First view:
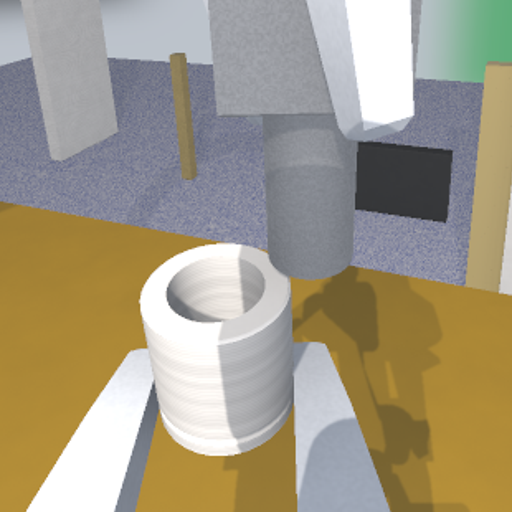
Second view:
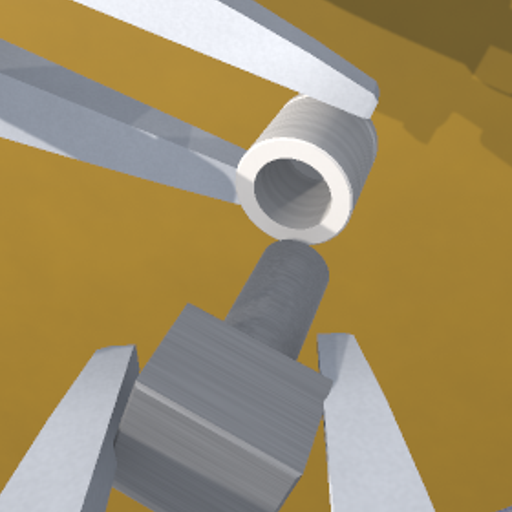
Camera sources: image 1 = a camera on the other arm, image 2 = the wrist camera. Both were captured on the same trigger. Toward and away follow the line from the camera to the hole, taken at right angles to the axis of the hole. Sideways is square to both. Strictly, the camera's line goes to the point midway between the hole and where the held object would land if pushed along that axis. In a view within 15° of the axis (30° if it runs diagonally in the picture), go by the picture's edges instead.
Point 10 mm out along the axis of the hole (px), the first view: (209, 230)
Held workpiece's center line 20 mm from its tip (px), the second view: (256, 348)
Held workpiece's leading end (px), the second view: (294, 269)
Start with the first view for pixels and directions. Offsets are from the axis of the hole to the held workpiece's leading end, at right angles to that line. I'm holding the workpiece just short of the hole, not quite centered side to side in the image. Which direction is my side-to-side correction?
Leftward.
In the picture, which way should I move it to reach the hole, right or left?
left
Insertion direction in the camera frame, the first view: [0.02, 0.89, 0.46]
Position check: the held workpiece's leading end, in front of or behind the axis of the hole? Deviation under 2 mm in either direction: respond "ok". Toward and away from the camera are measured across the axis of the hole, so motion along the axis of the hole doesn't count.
Behind
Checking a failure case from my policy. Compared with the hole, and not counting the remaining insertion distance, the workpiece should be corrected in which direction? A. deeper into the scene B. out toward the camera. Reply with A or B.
B
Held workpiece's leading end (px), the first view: (310, 251)
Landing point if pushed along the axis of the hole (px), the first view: (310, 256)
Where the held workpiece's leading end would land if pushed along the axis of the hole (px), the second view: (296, 266)
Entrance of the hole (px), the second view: (292, 194)
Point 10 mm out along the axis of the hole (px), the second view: (273, 225)
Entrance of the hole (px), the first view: (216, 287)
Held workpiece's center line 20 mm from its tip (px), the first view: (310, 135)
